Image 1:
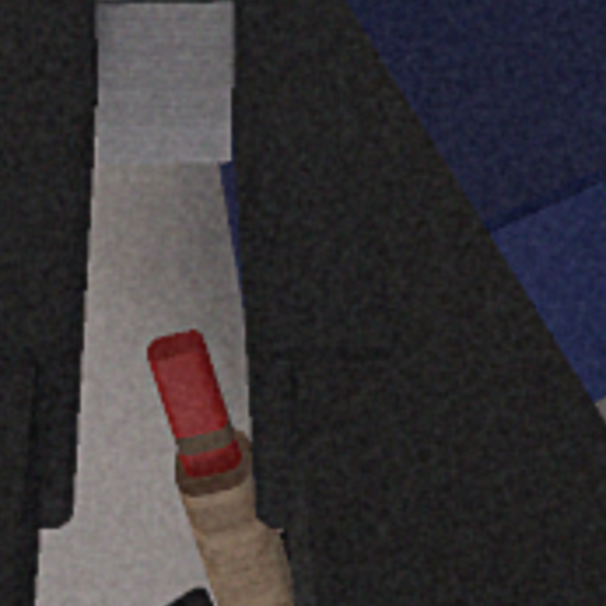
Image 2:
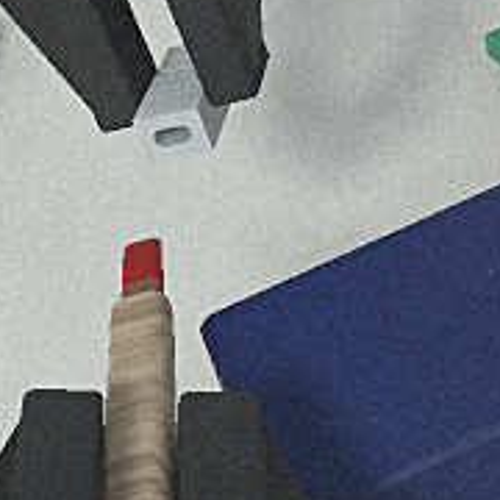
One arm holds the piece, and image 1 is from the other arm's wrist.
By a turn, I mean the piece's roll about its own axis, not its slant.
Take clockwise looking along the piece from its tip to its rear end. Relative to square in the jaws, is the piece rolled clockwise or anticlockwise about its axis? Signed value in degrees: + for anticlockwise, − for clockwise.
-19.9
